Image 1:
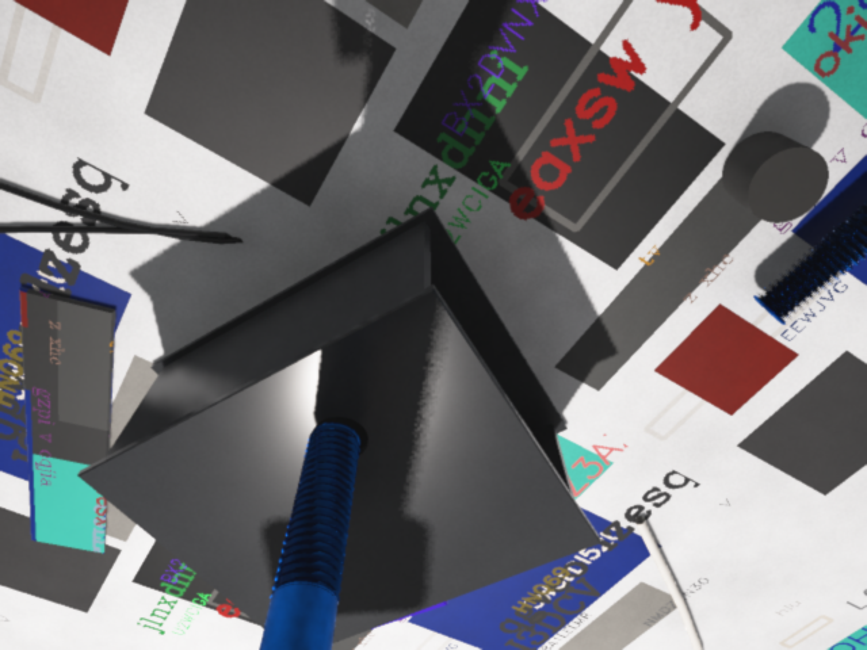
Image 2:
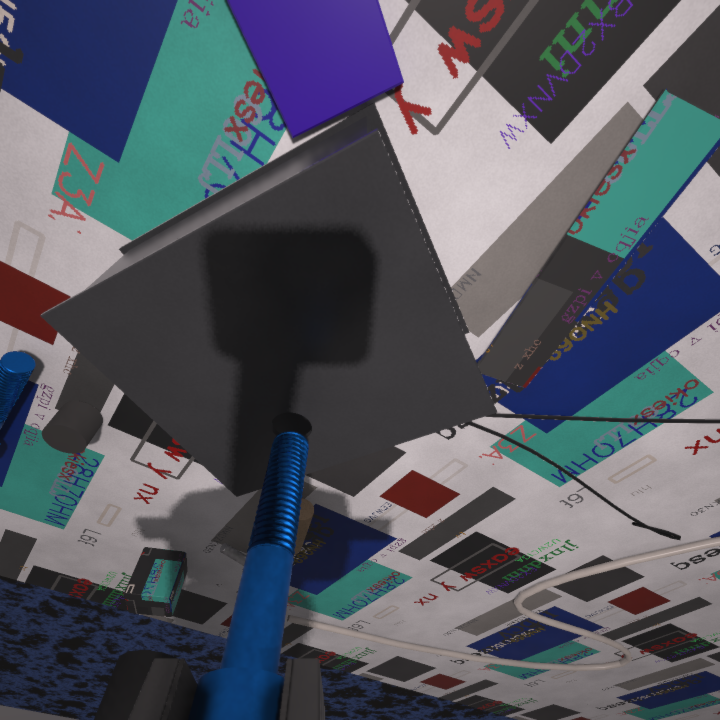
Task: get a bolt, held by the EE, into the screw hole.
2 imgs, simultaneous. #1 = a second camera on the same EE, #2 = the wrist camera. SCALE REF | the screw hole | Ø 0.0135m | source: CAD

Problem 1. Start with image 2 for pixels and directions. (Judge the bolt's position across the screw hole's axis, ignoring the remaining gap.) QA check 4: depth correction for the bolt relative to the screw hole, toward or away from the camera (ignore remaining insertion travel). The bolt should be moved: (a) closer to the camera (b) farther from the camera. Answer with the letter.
a
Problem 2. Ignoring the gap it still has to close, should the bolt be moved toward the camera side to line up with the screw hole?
Yes
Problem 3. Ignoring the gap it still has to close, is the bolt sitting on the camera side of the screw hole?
No
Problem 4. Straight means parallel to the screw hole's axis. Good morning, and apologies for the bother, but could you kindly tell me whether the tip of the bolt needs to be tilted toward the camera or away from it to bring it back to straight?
Toward
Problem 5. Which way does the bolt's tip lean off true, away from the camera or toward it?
Away
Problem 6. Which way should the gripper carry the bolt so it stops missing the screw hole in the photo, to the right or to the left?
It should carry it to the left.
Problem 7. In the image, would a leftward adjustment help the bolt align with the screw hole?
Yes
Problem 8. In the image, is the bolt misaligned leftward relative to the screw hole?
No
